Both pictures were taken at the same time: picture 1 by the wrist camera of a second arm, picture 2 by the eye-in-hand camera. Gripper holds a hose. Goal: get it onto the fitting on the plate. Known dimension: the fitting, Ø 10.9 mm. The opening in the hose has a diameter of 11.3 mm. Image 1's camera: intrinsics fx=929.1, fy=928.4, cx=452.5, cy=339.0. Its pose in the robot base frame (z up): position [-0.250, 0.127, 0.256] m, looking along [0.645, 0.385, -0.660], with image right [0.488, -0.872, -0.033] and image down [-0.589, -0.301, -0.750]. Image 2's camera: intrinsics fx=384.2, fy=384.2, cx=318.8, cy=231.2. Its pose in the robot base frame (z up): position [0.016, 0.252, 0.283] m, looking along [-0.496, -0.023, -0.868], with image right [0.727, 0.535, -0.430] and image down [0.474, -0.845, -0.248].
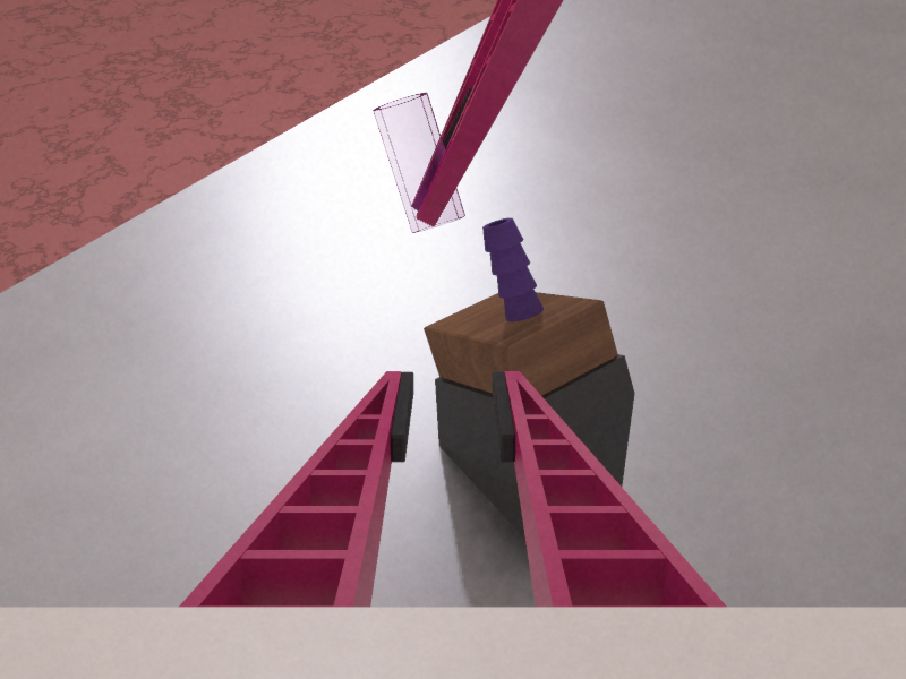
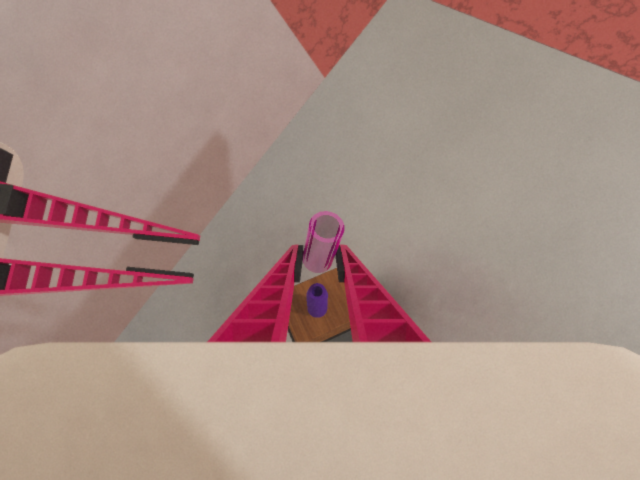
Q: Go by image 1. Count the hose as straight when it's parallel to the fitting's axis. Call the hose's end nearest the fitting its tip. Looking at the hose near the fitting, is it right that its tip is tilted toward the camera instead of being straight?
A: Yes
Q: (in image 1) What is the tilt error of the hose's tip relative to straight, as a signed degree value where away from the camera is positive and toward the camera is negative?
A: -7°
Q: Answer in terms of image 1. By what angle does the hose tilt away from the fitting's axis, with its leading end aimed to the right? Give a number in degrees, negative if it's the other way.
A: 0
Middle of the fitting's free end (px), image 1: x=497, y=223
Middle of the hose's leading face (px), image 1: x=438, y=224
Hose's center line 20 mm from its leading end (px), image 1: x=416, y=152
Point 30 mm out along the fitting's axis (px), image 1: x=465, y=114
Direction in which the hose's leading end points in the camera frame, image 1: [0.30, 0.94, 0.17]
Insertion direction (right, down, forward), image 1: [0.30, 0.91, 0.28]
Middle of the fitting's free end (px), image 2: x=317, y=291
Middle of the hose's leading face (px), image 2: x=317, y=259
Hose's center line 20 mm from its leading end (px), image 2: x=322, y=241
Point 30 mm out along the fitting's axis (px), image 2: x=316, y=267
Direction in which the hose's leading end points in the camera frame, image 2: [-0.12, 0.47, 0.88]
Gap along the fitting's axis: 4.5 mm
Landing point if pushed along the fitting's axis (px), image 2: x=317, y=262
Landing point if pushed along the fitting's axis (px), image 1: x=443, y=240
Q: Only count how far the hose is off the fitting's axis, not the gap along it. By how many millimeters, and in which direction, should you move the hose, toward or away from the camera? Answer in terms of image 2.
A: 15.3 mm toward the camera
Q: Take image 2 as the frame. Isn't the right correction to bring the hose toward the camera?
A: Yes
